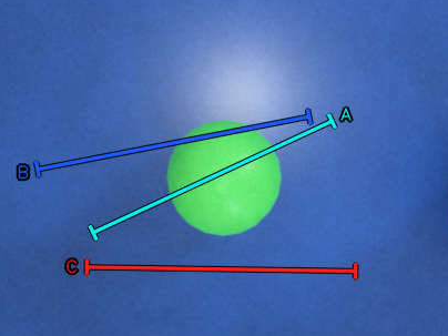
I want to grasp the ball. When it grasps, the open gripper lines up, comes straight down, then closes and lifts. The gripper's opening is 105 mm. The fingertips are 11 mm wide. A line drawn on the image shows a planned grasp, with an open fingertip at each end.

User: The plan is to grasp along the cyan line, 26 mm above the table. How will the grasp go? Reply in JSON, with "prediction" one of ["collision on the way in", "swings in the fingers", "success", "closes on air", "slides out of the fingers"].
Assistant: {"prediction": "success"}
